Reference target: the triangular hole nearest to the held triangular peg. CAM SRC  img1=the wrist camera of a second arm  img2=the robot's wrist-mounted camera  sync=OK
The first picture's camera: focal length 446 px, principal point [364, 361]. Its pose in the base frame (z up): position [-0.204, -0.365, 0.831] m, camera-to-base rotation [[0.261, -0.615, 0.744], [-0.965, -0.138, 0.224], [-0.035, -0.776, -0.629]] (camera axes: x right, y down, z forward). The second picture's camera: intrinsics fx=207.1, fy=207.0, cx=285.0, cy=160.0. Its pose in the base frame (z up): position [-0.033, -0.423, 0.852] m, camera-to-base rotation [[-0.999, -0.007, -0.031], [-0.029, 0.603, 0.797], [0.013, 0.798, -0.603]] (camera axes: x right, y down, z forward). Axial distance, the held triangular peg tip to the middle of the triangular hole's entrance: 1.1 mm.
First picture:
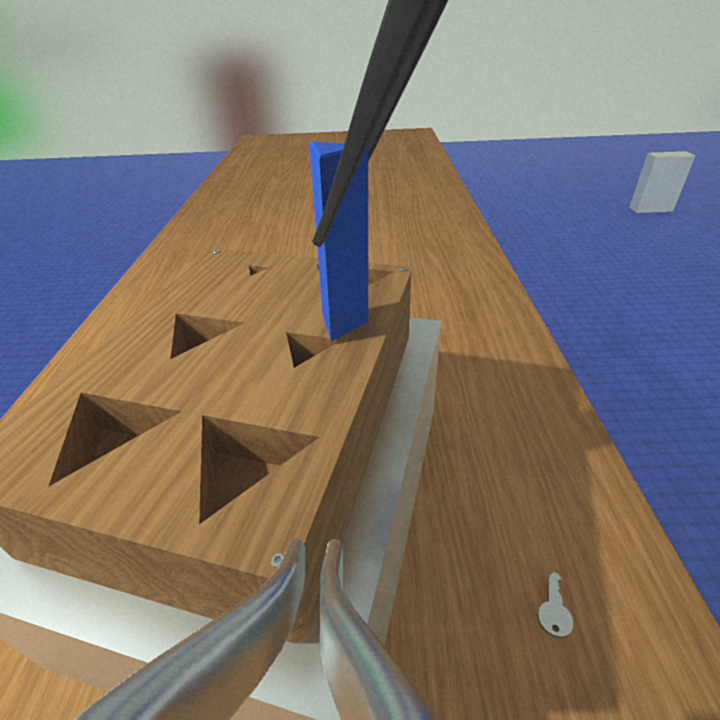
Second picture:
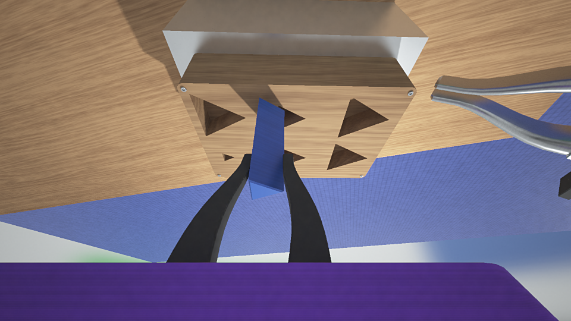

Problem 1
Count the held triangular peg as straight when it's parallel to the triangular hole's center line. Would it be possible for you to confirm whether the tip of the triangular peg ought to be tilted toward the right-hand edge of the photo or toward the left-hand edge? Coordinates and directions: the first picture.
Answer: It ought to be tilted toward the right-hand edge.
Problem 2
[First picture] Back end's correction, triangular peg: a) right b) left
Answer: b
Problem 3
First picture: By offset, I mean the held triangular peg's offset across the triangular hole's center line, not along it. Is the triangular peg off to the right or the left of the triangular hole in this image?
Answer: The right
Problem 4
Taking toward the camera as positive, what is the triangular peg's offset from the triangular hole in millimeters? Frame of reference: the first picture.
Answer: -12 mm
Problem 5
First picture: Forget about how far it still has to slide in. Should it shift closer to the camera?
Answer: Yes
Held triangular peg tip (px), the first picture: [340, 326]
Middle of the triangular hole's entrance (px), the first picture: [307, 346]
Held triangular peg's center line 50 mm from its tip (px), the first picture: [336, 235]
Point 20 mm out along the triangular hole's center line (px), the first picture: [302, 312]
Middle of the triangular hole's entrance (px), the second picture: [287, 118]
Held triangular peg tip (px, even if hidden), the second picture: [268, 109]
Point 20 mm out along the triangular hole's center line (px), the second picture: [287, 133]
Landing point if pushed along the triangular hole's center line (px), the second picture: [268, 108]
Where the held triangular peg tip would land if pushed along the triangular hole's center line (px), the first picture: [340, 328]
